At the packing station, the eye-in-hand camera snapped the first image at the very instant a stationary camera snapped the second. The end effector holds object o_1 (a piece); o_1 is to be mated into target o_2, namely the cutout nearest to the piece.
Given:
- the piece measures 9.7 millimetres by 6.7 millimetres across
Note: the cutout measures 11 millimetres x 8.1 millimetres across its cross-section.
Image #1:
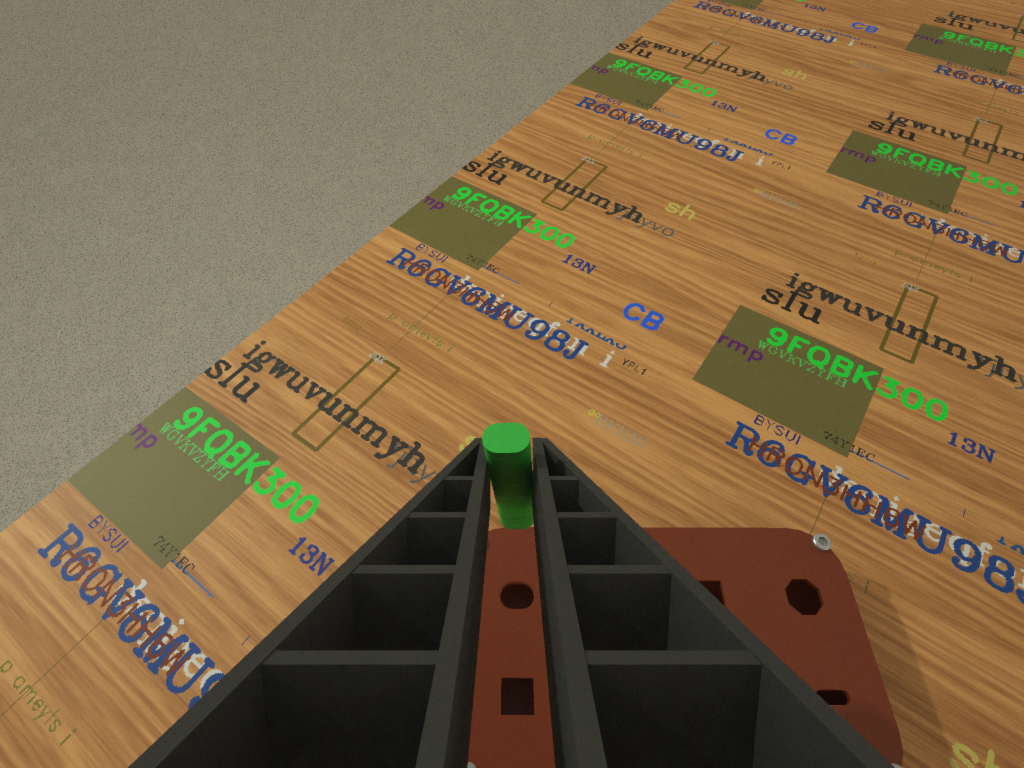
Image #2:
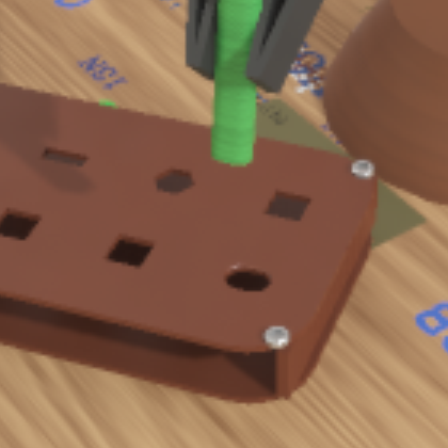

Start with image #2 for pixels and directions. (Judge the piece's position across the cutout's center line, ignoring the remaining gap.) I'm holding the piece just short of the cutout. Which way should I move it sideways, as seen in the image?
Right.

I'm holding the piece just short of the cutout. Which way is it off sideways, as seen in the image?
Left.

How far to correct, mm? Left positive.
-2.9 mm

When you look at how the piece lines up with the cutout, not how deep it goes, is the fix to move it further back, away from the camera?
Yes

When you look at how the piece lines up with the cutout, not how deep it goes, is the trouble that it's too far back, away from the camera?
No

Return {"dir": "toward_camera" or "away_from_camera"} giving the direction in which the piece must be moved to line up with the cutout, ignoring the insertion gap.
{"dir": "away_from_camera"}

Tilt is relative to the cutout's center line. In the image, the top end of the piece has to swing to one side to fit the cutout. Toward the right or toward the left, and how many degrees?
Toward the left, 4°

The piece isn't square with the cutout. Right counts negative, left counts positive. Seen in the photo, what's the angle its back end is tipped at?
-4°

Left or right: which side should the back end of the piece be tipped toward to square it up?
Left

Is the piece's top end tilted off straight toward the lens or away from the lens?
Away from the lens, 2 degrees.

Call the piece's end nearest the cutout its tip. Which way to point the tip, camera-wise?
Away from the camera.

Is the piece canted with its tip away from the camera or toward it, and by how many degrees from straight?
Tip toward the camera, 2°
